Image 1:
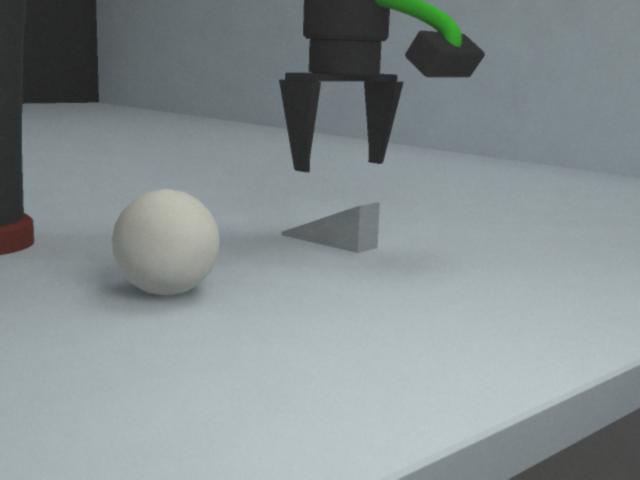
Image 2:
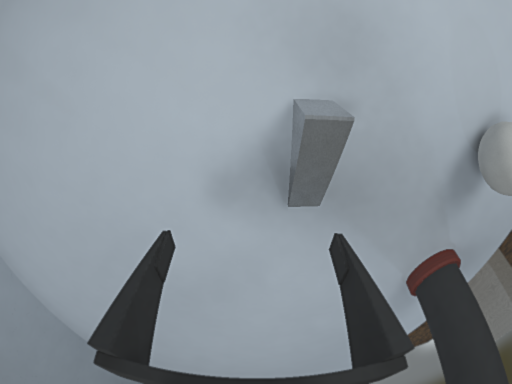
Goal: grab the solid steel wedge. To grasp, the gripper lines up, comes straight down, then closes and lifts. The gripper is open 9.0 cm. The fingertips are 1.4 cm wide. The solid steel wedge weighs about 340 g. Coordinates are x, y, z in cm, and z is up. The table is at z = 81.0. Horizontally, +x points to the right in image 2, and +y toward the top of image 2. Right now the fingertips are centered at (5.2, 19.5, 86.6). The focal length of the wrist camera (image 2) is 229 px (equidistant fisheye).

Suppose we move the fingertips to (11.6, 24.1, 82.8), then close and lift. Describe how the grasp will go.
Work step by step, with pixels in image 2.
Open fingertips: (284, 135) and (411, 146)
Their height above the table: 1.8 cm
Way in: clear.
The fingers overlap it by 1.5 cm from their tips.
Width at the pads: 2.8 cm
Once gripped, the pads press on it about 5° from head-on.
Weight: about 340 g
Center of mass: (314, 150), 1.1 cm horizontally from the middle of where it's gripped
The pads can hold that.
Answer: It's held firmly, and lifts cleanly.

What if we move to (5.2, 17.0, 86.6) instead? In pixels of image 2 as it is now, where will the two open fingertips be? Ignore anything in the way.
(182, 264) and (322, 267)

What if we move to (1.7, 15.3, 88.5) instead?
(136, 296) and (268, 307)

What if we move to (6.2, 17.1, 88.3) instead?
(193, 287) and (342, 287)

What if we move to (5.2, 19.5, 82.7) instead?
(188, 198) and (317, 200)
